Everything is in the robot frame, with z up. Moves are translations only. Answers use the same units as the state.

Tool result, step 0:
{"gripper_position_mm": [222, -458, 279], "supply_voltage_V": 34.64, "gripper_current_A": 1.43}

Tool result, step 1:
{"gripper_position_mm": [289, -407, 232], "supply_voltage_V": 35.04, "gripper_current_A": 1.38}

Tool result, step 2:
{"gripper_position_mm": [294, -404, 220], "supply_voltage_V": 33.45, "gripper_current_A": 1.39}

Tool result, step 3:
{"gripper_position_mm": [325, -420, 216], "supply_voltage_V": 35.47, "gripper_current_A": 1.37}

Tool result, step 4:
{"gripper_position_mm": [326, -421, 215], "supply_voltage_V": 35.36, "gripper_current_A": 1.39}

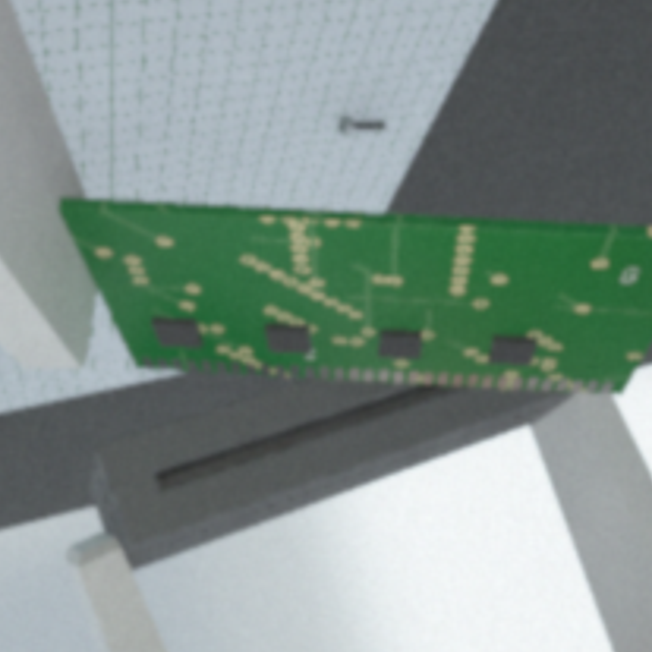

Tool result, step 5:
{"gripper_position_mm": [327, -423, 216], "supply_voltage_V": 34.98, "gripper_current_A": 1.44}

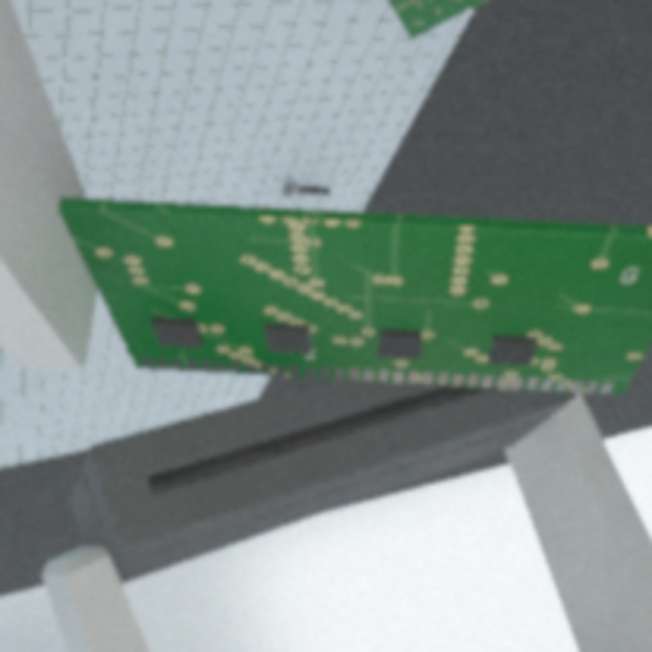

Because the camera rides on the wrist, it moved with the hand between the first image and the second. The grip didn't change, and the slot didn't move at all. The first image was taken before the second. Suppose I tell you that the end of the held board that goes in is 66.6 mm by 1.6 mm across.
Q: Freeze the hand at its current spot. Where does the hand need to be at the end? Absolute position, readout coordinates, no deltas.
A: [327, -423, 216]
